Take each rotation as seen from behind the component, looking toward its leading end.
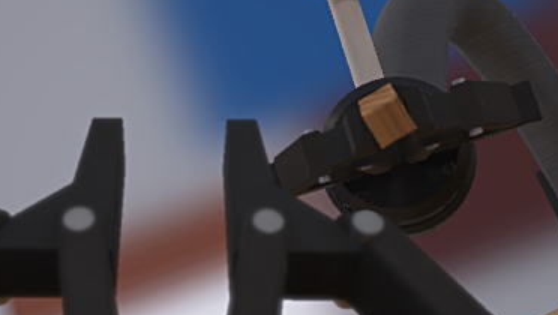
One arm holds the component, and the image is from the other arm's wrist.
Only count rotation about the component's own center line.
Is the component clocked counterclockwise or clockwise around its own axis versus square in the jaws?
clockwise
